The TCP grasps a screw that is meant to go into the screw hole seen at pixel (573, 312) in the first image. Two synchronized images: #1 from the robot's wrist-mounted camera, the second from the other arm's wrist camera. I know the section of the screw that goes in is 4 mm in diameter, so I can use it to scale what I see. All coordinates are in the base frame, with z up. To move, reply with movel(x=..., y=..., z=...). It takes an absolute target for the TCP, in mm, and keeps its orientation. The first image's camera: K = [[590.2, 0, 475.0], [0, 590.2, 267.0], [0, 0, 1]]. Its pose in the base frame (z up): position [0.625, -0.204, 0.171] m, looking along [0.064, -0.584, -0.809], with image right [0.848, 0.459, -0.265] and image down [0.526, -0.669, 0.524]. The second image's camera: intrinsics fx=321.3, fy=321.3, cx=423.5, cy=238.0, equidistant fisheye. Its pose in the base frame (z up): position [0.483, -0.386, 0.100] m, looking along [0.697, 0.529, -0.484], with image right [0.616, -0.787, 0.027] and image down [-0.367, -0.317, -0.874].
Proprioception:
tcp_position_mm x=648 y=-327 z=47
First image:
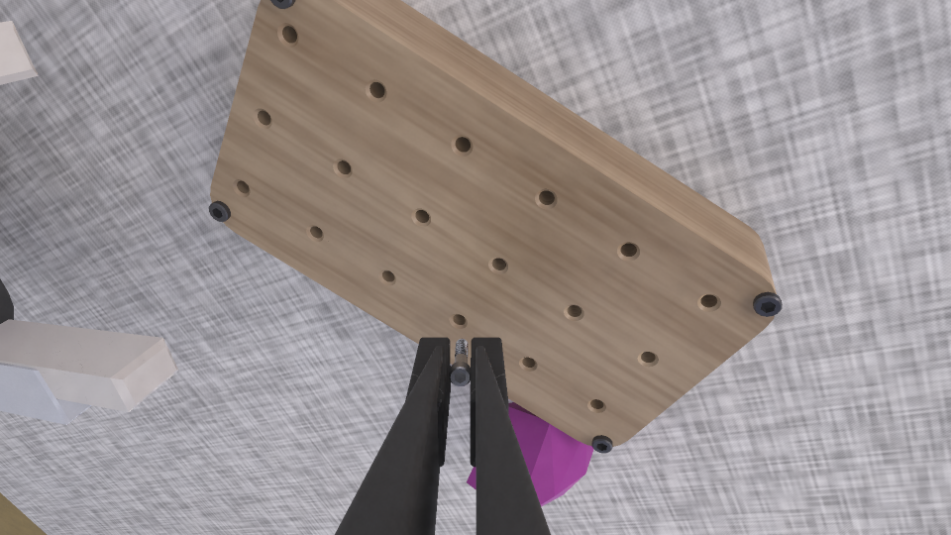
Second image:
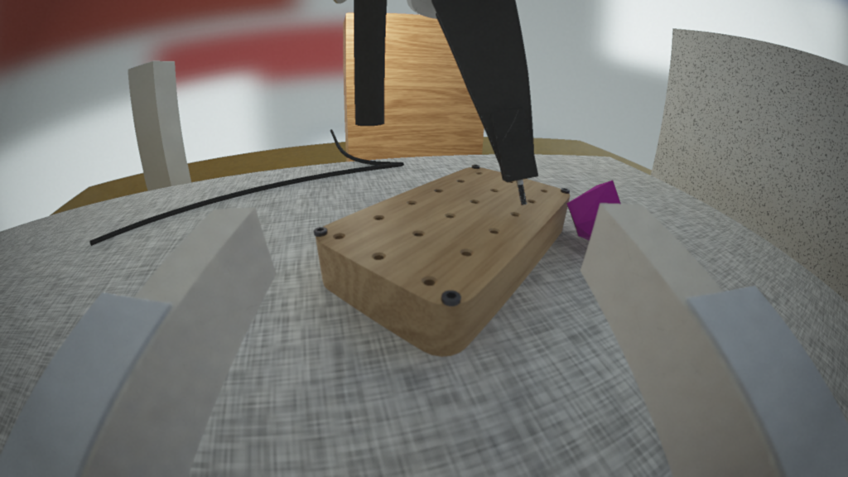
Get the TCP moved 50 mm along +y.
movel(x=648, y=-277, z=47)
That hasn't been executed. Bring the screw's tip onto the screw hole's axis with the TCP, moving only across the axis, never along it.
movel(x=670, y=-298, z=47)
